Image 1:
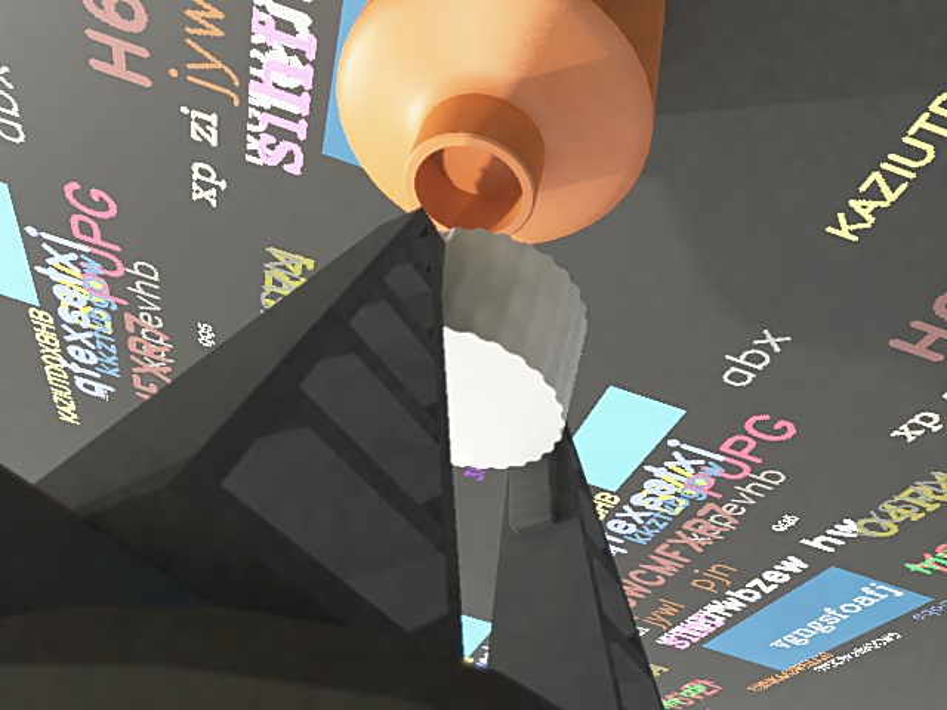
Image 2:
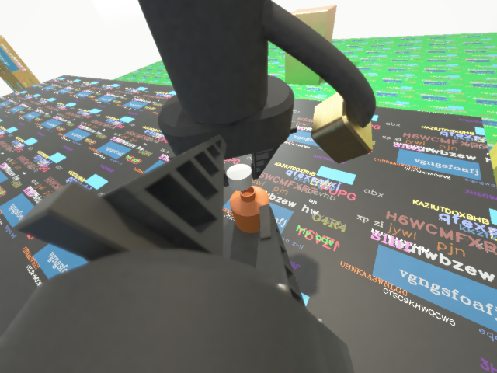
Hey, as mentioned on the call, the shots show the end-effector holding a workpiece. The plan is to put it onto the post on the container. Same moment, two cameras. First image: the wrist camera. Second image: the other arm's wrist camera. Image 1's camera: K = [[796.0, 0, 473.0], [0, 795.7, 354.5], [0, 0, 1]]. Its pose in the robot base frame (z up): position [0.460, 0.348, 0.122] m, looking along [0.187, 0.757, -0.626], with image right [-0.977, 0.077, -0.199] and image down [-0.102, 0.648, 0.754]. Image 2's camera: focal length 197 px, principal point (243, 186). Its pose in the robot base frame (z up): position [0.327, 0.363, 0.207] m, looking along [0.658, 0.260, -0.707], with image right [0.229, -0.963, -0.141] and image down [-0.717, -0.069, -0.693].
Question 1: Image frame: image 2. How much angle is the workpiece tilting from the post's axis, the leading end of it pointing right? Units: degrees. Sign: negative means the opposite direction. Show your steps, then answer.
Leading end at (240, 182)
10 mm back along its center line: (239, 176)
If it were straight, that would be at (239, 176)
The difference has a component of 0.3 px right
At about 0.89 px/mm, that's 0.3 / 0.89 = 0.3 mm
Its tail end leans asin(0.3 / 10) = 2° that way, so its leading end points left
Answer: -2
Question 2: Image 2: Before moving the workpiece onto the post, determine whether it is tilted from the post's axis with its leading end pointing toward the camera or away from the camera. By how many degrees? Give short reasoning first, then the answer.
Leading end at (240, 182)
10 mm back along its center line: (239, 176)
If it were straight, that would be at (239, 176)
The difference has a component of 0.3 px away from the camera
At about 0.6 px/mm, that's 0.3 / 0.6 = 0.5 mm
Its tail end leans asin(0.5 / 10) = 3° that way, so its leading end points toward the camera
Answer: toward, 3°
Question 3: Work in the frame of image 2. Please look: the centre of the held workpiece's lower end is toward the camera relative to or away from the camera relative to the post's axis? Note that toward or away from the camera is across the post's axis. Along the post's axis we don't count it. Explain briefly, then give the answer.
Image 2: leading end at (240, 182), post at (247, 190)
Image 1: leading end at (485, 307), post at (468, 192)
Let g be the gap along the axis, d the offset away from image 2's camera, and s the offset to the right in image 2
s ≈ -5.9 mm
In image 2 it looks 10.2 mm out along the axis: 0.69 g + 0.72 d + 0.01 s = 10.2
In image 1 it looks 7.0 mm across the axis (right is positive): -0.76 d - 0.65 s = 7.0
Solving: g = 19.2 mm, d = -4.2 mm
Answer: toward
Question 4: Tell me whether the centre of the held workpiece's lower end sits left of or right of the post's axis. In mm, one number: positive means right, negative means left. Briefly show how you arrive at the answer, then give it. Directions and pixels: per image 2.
Leading end at (240, 182), post at (247, 190)
Gap along the axis ≈ 19.3 mm
Pushed straight on, it lands at (243, 194)
Its miss has a component of 4.7 px left
Scale that way ≈ 0.81 px/mm
Offset = 4.7 / 0.81 = 5.8 mm
Answer: -5.8
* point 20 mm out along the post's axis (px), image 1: (437, 286)
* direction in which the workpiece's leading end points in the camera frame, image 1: [0.25, -0.74, 0.62]
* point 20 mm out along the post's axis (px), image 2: (245, 179)
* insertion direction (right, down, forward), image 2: [0.14, 0.69, 0.71]
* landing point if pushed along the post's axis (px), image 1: (509, 216)
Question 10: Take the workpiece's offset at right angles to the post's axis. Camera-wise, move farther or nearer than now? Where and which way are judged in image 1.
Nearer
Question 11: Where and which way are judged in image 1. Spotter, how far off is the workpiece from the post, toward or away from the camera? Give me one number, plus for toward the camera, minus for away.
-2.0 mm
